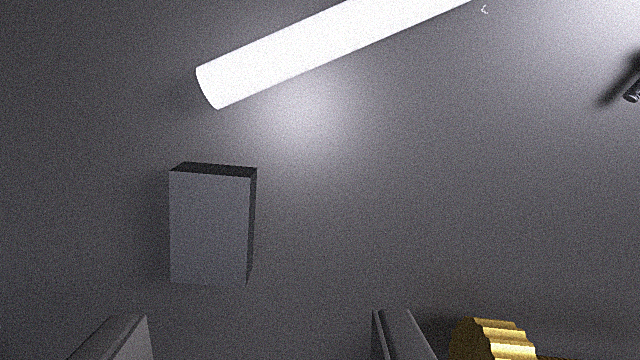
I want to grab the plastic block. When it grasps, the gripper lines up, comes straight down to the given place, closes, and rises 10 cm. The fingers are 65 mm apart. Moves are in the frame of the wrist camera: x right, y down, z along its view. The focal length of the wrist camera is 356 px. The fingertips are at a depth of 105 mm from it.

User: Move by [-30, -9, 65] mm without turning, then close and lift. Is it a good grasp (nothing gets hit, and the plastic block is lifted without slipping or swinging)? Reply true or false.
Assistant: true

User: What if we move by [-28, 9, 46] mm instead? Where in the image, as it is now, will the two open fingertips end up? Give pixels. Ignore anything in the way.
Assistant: [137, 313] and [290, 310]

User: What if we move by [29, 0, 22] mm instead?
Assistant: [261, 315] and [443, 311]
